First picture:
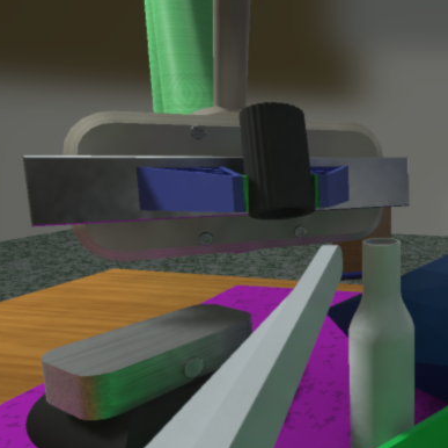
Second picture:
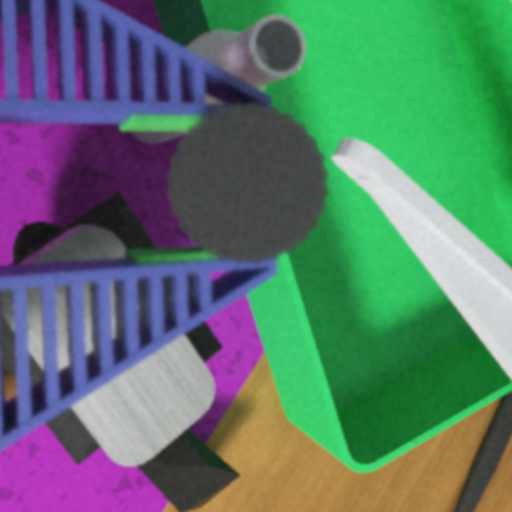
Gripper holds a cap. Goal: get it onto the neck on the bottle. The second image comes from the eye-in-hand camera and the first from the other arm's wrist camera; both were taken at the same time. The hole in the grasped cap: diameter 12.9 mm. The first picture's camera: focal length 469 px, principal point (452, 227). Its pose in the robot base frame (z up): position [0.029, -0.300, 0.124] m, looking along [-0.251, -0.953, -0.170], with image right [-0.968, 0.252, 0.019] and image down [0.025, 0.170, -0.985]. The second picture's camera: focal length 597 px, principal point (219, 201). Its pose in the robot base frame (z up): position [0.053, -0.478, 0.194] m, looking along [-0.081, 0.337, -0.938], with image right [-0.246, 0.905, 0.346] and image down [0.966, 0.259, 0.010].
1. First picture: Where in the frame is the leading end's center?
(282, 213)
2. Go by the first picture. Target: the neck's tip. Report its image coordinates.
(381, 241)
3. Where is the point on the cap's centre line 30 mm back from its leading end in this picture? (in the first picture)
(272, 115)
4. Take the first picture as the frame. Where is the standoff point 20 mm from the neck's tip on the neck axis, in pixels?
(380, 174)
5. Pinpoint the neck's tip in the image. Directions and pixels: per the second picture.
(279, 45)
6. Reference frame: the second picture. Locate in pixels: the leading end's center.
(241, 187)
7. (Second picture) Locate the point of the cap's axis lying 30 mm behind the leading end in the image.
(247, 183)
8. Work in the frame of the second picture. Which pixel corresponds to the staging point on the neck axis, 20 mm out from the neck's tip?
(337, 15)
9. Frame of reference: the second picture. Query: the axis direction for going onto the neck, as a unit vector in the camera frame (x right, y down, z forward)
[-0.35, -0.01, 0.94]
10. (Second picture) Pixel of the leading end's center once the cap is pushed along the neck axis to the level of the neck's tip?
(223, 187)
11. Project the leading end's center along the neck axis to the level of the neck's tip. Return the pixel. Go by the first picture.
(284, 241)
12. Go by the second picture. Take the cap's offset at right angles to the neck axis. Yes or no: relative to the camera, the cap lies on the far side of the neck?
No
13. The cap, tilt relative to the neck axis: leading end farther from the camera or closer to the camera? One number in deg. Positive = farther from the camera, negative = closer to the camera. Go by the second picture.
20
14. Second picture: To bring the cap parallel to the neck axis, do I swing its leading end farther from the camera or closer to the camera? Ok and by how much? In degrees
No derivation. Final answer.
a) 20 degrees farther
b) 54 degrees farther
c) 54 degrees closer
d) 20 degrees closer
d
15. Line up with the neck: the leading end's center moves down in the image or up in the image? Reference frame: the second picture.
Up
